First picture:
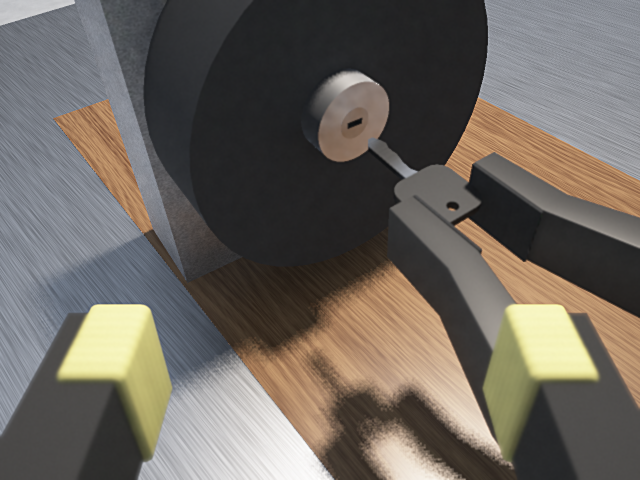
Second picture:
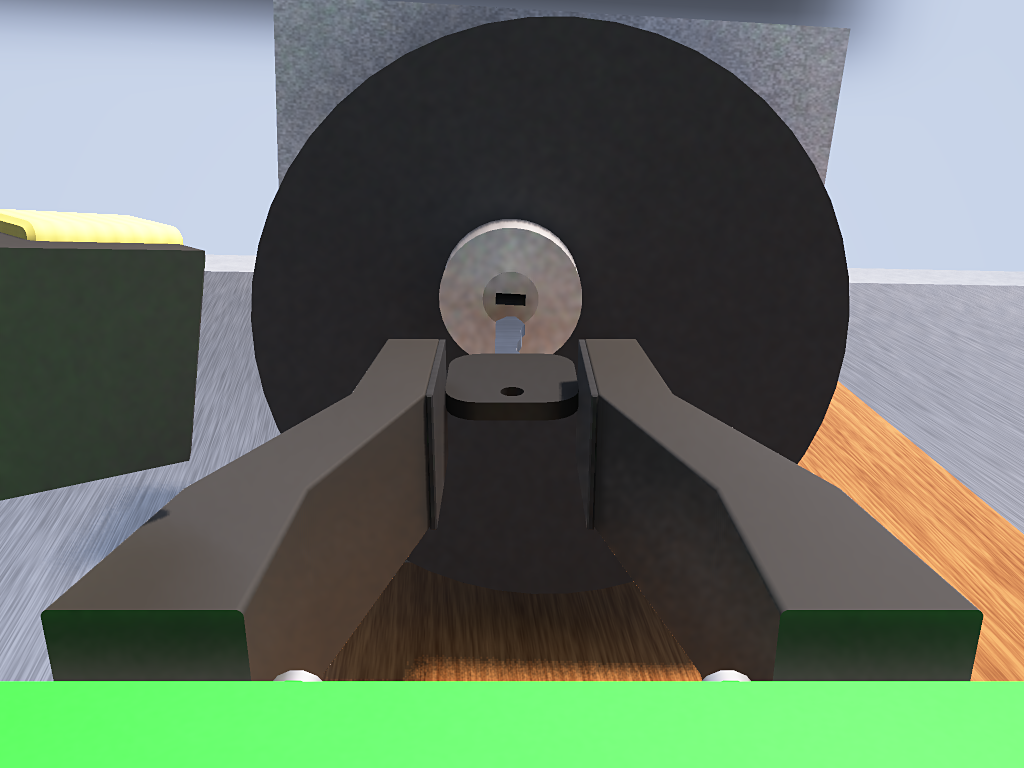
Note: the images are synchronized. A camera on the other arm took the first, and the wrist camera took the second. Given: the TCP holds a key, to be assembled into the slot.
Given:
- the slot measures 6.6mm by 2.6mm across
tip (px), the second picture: (510, 321)
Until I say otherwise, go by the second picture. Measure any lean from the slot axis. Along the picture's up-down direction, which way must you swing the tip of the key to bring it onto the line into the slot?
Downward
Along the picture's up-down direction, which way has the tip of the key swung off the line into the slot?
Upward
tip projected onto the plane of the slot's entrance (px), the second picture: (510, 310)
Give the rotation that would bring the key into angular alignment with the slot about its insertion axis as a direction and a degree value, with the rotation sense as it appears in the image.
clockwise 3.2 deg
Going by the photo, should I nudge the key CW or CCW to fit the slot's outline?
Nudge it 3.2° CW.
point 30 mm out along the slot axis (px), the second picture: (510, 338)
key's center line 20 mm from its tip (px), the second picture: (511, 355)
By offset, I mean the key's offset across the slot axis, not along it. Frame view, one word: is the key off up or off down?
down
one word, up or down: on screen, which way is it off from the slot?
down
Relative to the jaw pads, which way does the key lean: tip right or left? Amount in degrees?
0.3° left
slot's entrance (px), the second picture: (510, 299)
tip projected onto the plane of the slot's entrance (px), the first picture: (355, 129)
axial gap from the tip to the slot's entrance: 9.0 mm
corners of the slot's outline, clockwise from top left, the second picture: (495, 292), (526, 294), (525, 305), (495, 304)
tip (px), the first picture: (370, 140)
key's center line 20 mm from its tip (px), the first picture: (406, 171)
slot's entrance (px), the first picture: (354, 123)
